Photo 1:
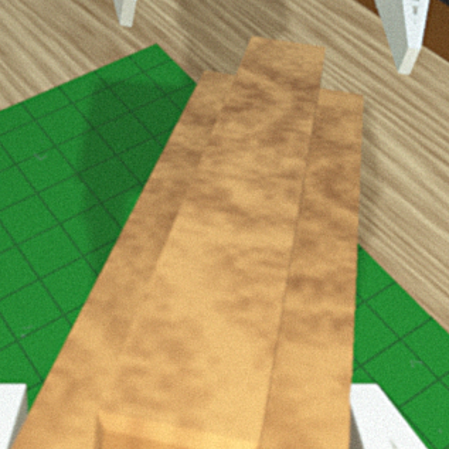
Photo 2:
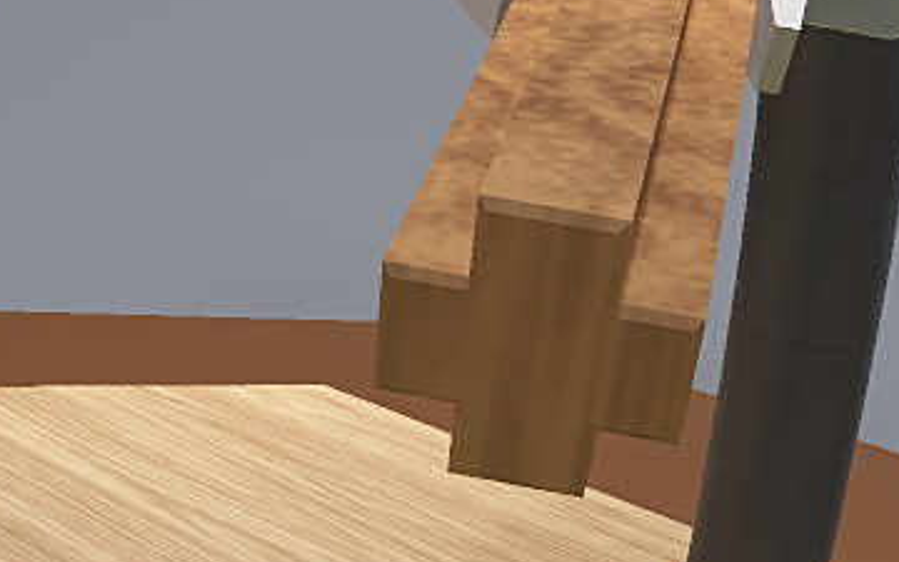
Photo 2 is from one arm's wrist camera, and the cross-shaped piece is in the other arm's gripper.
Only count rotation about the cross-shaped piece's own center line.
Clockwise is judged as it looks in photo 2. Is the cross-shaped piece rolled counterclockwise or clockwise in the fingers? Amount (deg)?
Counterclockwise, 5.2°
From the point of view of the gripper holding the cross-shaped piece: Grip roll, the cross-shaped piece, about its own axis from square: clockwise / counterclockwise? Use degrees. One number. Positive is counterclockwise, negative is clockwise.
-5.2
